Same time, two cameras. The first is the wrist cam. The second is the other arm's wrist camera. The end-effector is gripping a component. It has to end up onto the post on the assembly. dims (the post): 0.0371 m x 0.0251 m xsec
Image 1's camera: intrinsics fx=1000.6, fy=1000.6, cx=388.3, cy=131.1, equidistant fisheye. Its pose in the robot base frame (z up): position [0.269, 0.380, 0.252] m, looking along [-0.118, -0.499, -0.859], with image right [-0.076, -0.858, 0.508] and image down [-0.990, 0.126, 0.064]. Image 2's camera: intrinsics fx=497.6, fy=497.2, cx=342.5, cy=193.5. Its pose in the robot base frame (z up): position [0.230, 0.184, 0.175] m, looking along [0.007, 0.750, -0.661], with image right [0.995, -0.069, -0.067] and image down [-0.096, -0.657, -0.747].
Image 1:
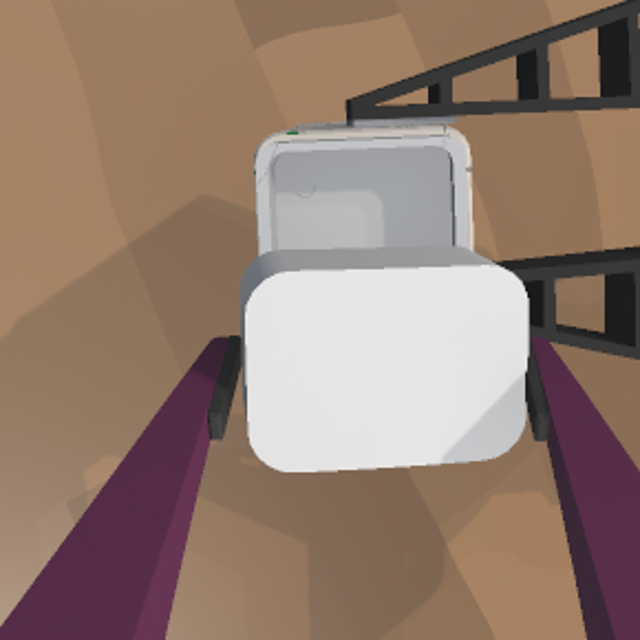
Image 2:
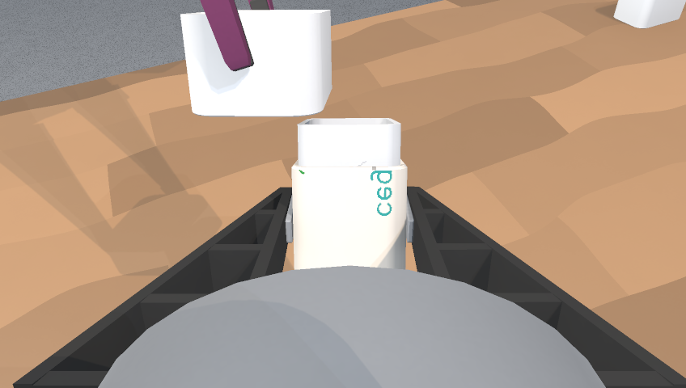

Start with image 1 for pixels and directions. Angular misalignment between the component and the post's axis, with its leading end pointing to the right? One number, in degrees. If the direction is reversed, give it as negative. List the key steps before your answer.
Leading end at [367, 337]
20 mm back along its center line: [388, 367]
If it were straight, that would be at [364, 368]
The difference has a component of 23.6 px to the right
At about 6.53 px/mm, that's 23.6 / 6.53 = 3.6 mm
Its tail end leans asin(3.6 / 20) = 10° that way, so its leading end points to the left
Answer: -10
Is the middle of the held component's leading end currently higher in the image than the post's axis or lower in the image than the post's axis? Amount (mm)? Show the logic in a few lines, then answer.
Leading end at [367, 337], post at [362, 211]
Gap along the axis ≈ 6.0 mm
Pushed straight on, it lands at [367, 329]
Its miss has a component of 118.7 px toward the bottom of the picture
Scale that way ≈ 5.55 px/mm
Offset = 118.7 / 5.55 = 21.4 mm
Answer: 21.4 mm lower
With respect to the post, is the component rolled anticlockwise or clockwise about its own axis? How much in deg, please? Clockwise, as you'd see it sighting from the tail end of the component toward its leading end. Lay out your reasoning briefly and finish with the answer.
Across its leading end, its midline runs from [240, 341] to [488, 331]
Matched to the post, that would run from [241, 346] to [488, 327]
So it's rolled about 2° clockwise
Answer: 2° clockwise
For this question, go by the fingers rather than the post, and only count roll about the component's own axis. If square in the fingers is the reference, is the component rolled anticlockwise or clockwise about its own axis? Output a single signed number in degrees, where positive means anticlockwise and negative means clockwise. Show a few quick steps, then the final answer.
Across its leading end, its midline runs from [240, 341] to [488, 331]
Square in the fingers, that would run from [240, 341] to [488, 332]
So it's rolled about 0°
Answer: 0
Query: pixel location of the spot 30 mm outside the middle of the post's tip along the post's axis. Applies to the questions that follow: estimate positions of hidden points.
[356, 234]
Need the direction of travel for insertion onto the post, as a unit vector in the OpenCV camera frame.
[0.00, -0.03, 1.00]
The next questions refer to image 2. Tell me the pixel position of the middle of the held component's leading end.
[269, 99]
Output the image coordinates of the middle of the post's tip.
[349, 121]
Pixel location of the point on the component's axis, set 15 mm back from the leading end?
[265, 41]
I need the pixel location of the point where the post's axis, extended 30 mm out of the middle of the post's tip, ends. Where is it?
[348, 4]
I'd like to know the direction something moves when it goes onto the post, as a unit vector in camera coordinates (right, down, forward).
[0.01, 0.98, 0.19]
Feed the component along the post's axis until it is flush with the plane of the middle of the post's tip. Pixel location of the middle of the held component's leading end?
[270, 121]
